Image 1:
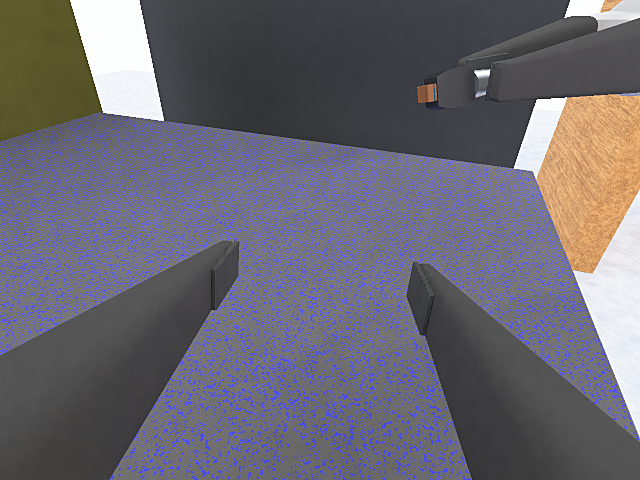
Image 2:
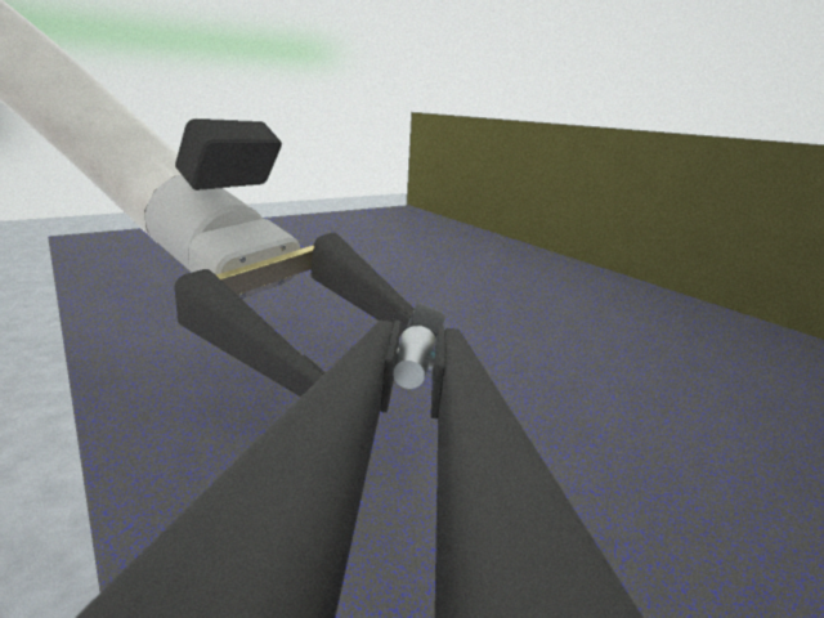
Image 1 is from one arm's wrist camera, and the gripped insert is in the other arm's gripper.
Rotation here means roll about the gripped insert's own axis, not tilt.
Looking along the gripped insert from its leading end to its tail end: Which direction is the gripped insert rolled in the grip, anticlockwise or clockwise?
anticlockwise
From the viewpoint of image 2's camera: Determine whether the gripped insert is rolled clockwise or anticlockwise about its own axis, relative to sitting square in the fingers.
clockwise
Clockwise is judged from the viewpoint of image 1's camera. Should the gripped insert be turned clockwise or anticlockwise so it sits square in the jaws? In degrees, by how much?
clockwise, 15°
